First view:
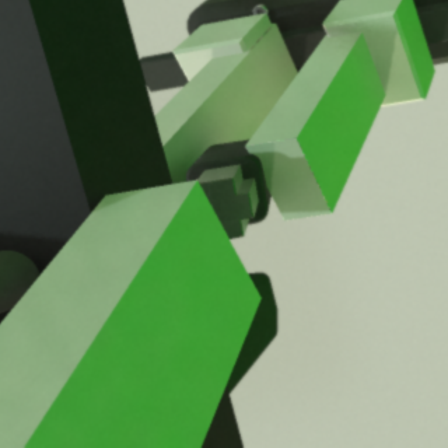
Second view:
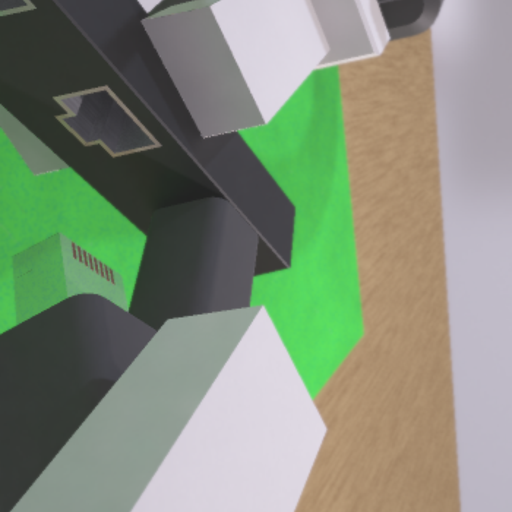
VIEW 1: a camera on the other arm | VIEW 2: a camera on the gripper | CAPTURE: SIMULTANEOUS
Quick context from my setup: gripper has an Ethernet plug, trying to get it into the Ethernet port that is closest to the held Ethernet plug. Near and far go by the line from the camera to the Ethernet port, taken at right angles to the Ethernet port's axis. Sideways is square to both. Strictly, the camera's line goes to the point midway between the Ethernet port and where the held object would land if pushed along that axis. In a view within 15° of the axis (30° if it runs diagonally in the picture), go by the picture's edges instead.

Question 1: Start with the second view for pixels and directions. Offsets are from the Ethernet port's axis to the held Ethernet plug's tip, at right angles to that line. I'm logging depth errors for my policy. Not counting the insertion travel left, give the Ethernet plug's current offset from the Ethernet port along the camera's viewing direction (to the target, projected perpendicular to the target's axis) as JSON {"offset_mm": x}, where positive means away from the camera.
{"offset_mm": 7}

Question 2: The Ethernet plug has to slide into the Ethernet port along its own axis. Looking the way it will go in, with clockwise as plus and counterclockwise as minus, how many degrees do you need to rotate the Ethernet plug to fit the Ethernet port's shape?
+3.8°

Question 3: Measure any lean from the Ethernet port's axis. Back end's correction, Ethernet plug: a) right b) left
b

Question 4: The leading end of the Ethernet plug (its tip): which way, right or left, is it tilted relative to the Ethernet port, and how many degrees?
Left, 13.3°

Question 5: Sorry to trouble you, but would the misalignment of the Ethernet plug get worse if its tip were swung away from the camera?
Yes
